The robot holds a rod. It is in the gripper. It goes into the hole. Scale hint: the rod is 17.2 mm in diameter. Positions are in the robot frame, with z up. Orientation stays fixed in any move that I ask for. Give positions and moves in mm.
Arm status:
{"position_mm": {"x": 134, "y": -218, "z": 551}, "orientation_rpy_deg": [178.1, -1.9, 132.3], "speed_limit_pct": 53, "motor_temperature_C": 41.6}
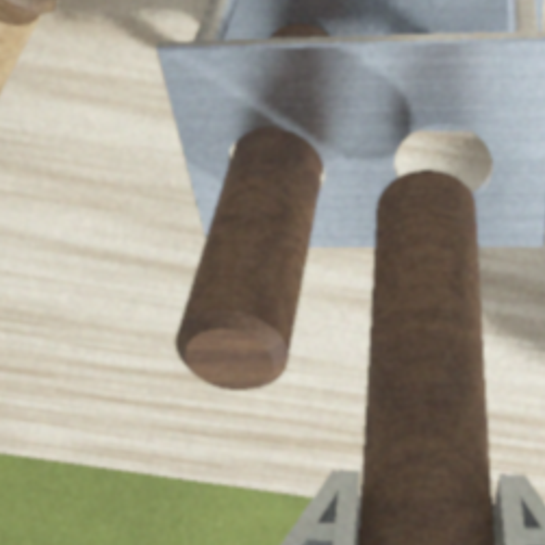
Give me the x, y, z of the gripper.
{"x": 134, "y": -218, "z": 551}
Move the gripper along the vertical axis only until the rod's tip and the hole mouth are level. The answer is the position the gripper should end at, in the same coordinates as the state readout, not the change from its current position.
{"x": 134, "y": -218, "z": 539}
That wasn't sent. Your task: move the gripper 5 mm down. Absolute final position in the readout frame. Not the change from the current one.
{"x": 134, "y": -218, "z": 546}
